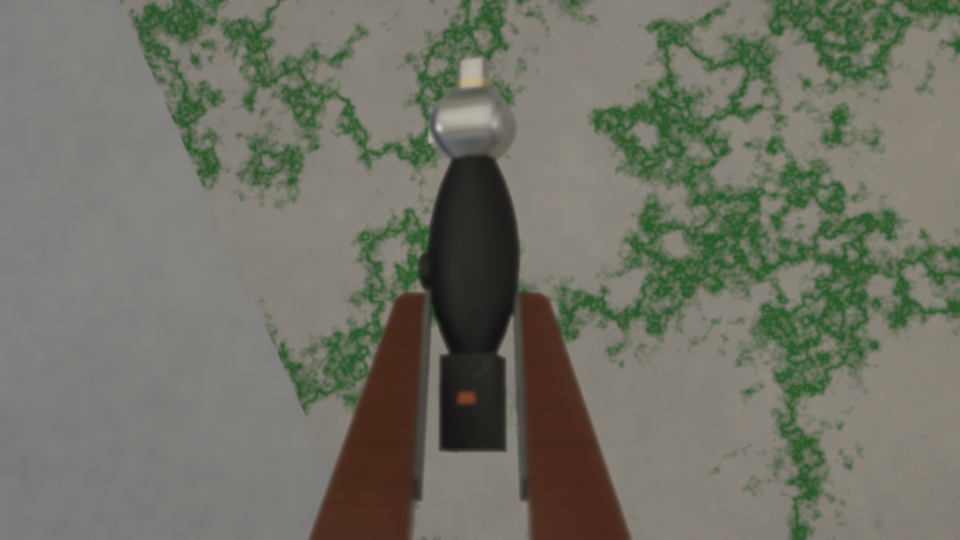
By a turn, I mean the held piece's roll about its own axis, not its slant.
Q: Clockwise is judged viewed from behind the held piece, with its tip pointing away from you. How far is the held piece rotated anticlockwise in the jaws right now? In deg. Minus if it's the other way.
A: 15.2

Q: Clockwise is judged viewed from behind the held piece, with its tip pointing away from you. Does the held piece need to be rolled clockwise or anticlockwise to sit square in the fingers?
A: clockwise

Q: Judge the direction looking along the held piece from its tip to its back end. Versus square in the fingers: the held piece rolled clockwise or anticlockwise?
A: clockwise

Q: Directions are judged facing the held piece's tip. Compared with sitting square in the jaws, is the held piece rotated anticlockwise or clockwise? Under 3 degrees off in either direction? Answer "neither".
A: clockwise
